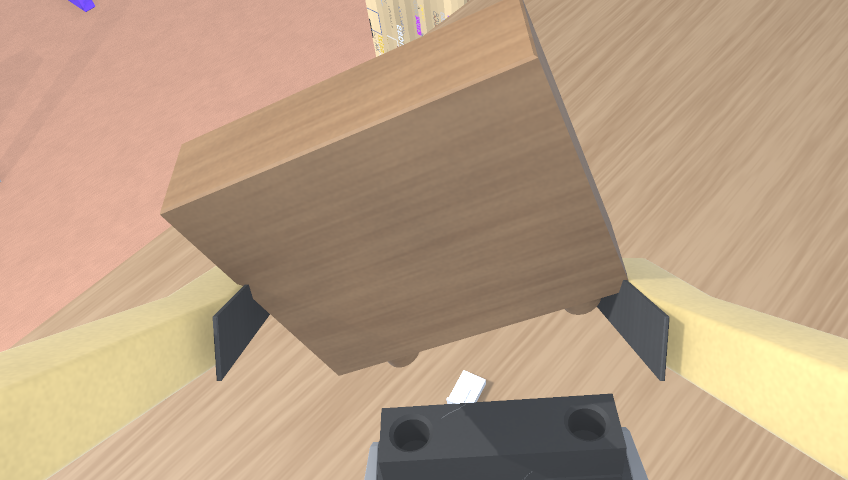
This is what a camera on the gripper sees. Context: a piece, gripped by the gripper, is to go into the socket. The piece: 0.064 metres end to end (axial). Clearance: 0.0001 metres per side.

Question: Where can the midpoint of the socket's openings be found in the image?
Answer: (498, 427)
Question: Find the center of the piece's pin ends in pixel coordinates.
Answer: (489, 326)
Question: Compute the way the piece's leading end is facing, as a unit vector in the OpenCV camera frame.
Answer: [0.43, 0.60, 0.68]
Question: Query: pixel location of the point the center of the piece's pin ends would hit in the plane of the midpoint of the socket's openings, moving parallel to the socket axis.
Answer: (494, 402)
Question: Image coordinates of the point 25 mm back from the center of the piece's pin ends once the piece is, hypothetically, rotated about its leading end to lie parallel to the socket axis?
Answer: (484, 236)
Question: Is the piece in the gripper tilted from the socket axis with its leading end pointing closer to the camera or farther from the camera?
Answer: farther
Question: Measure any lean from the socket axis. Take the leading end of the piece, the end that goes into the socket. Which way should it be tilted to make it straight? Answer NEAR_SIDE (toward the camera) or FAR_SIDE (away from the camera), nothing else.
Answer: NEAR_SIDE
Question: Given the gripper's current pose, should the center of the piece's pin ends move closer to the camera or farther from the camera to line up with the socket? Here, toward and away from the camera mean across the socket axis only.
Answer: closer
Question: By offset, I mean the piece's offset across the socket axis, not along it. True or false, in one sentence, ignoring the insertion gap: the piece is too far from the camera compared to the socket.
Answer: True, it is too far from the camera.
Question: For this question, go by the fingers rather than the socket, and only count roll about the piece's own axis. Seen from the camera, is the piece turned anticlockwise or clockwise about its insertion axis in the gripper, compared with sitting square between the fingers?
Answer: Anticlockwise
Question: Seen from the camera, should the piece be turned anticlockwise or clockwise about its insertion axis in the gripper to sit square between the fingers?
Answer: Clockwise
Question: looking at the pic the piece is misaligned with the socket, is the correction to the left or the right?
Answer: to the right
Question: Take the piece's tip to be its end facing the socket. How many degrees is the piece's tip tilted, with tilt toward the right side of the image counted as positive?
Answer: 19°
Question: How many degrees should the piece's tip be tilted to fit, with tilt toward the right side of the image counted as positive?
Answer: -19°
